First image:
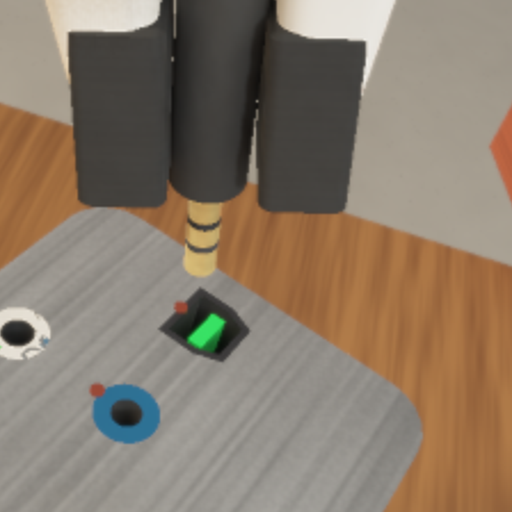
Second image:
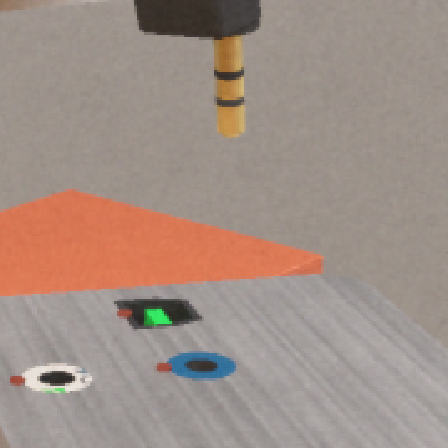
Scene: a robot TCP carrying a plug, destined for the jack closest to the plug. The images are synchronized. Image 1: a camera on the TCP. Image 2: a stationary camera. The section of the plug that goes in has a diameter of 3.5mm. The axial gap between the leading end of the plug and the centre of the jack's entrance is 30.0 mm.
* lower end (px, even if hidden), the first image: [199, 267]
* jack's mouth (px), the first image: [126, 413]
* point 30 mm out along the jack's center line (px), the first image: [171, 258]
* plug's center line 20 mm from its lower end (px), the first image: [211, 130]
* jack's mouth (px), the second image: [201, 365]
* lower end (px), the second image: [231, 133]
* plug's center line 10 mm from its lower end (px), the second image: [228, 57]
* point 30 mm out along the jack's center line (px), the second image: [210, 137]
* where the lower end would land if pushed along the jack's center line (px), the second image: [221, 360]
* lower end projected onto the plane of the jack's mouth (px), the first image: [150, 421]

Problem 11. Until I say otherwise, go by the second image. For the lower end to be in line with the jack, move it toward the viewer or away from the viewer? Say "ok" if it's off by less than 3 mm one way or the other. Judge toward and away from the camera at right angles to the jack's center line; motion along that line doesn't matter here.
ok

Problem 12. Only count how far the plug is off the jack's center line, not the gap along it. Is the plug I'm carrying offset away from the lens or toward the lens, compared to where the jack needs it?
It's offset away from the lens.

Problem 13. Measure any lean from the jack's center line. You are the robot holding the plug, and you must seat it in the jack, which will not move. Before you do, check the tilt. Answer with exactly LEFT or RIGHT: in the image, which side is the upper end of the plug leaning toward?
LEFT

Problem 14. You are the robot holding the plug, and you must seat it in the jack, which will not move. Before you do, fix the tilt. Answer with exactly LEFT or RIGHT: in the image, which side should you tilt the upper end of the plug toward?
RIGHT

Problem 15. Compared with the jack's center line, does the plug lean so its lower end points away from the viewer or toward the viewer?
away

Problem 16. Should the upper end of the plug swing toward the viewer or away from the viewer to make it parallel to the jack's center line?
away

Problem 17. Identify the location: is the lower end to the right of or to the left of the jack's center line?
right

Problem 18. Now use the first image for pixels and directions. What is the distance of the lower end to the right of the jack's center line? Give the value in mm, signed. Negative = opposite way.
3.3

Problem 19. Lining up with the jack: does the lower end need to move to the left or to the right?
left
